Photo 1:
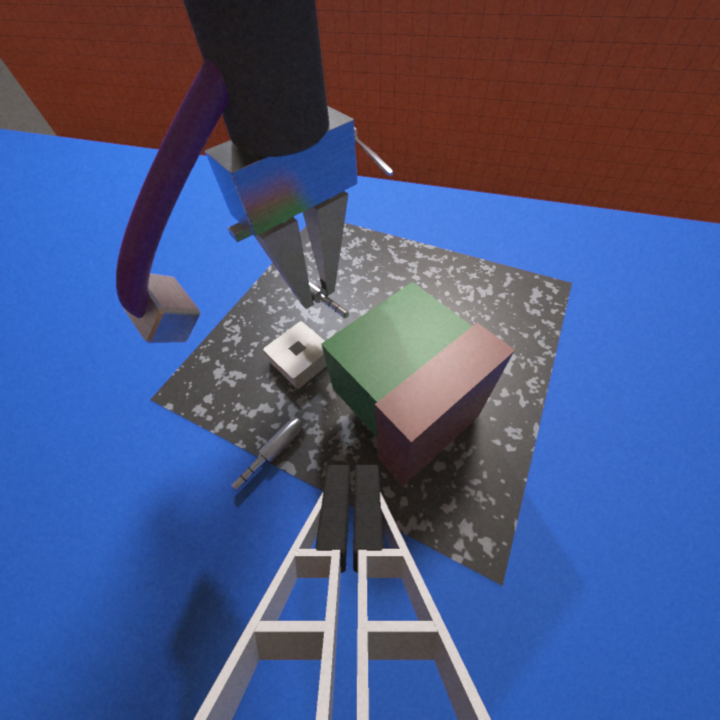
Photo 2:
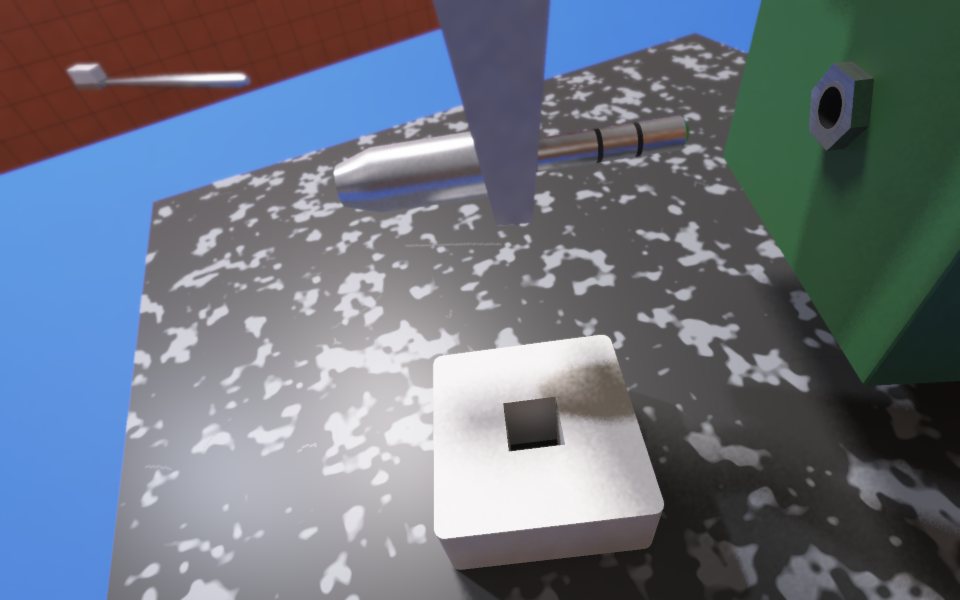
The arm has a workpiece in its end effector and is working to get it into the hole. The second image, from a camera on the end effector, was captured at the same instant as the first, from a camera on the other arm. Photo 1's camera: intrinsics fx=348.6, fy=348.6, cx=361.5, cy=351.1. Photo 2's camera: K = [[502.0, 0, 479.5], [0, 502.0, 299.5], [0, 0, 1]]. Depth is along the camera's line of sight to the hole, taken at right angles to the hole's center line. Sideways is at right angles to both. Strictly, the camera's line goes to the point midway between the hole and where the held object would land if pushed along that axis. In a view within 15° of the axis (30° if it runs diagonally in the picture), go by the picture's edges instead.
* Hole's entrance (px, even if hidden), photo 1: (362, 333)
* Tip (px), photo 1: (347, 315)
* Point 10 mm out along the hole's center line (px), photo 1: (353, 325)
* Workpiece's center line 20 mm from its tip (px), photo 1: (329, 302)
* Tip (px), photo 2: (684, 132)
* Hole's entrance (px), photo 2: (829, 108)
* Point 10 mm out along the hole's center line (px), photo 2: (770, 114)
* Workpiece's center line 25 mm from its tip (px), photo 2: (555, 152)
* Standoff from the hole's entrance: 23.1 mm
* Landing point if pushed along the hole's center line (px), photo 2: (811, 118)
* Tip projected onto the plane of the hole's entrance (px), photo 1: (366, 333)
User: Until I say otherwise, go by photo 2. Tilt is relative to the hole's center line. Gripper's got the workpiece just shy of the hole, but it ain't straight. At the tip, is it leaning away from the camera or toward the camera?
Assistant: Away
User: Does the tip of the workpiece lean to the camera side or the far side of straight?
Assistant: It leans to the far side, by 5.3°.
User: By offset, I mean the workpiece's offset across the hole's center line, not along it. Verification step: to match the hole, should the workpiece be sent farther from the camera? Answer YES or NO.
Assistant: NO
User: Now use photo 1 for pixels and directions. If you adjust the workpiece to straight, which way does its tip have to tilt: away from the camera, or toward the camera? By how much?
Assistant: Toward the camera, 2.6 degrees
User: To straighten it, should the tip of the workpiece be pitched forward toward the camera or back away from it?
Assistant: The tip should be pitched forward toward the camera.
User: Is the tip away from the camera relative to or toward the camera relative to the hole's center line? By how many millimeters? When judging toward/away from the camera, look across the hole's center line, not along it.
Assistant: 5.3 mm away
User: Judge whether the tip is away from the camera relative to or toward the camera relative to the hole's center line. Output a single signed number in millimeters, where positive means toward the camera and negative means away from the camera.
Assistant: -5.3
